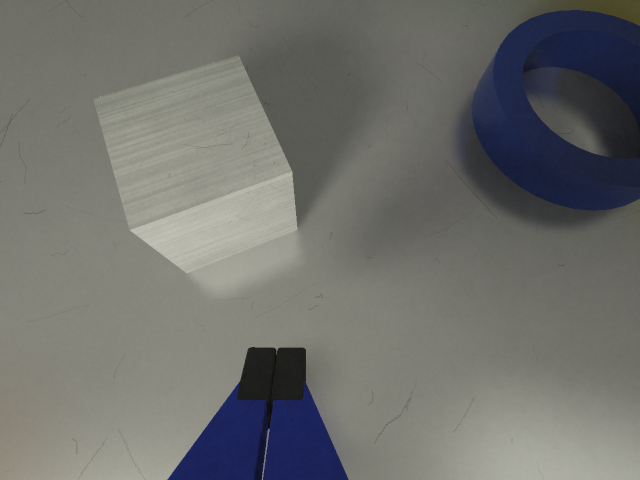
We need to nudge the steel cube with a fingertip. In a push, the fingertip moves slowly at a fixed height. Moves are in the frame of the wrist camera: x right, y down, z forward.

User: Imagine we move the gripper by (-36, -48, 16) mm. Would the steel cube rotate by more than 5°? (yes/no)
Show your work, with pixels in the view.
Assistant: The push goes from (277, 360) to (179, 208).
In the view, it goes mostly up.
The center of mass is at (210, 174). Projected to the push's height, it's at (201, 156).
The push's line passes left of the center of mass.
Pushing up, left of the center of mass, turns it clockwise.
Answer: yes
